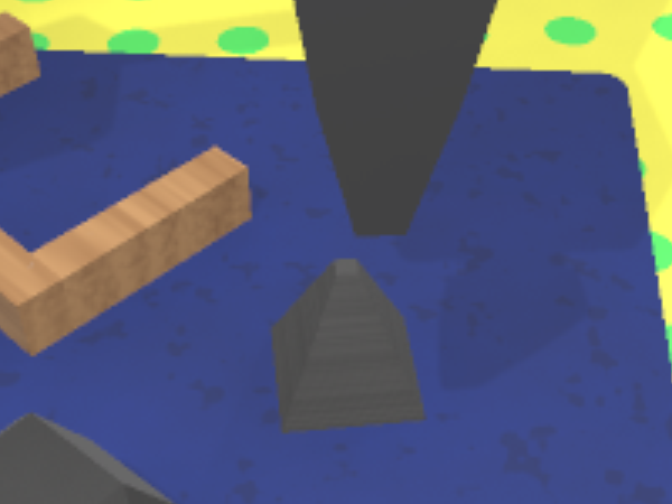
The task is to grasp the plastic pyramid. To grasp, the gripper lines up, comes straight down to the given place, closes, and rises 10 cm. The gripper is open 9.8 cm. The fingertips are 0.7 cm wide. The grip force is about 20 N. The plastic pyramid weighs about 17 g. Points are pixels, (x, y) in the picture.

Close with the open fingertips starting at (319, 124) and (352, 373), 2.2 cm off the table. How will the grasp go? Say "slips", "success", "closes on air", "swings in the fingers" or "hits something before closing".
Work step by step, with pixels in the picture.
Way in: clear.
The fingers overlap it by 1.6 cm from their tips.
Width at the pads: 1.7 cm
Once gripped, the pads press on it about 25° from head-on.
Weight: about 17 g
Center of mass: (345, 344), 0.1 cm horizontally from the middle of where it's gripped
The pads can hold that.
Answer: success
